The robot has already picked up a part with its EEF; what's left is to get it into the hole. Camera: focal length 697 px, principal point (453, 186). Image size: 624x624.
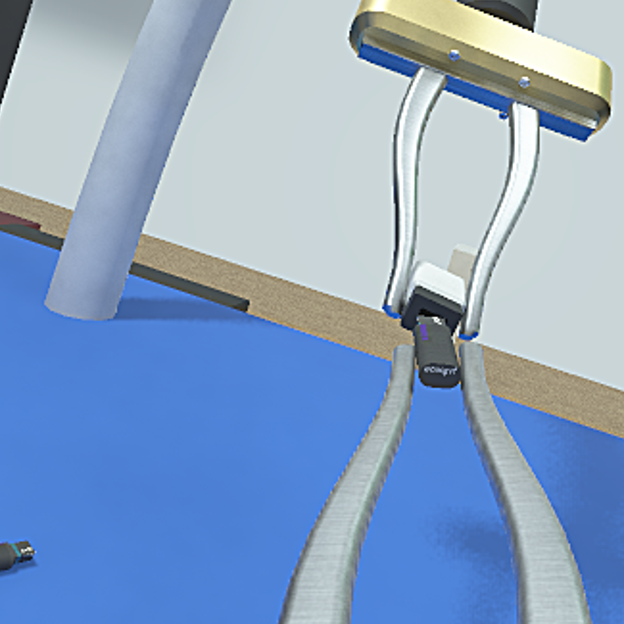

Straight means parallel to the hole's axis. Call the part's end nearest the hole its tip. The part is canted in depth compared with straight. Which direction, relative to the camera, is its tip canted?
Toward the camera
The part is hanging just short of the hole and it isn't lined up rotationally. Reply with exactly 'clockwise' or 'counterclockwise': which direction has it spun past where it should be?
counterclockwise
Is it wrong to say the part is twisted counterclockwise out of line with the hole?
No
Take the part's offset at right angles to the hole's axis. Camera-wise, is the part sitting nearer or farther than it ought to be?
nearer
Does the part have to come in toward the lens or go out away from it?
out
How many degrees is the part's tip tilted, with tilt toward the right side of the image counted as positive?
-6.6°
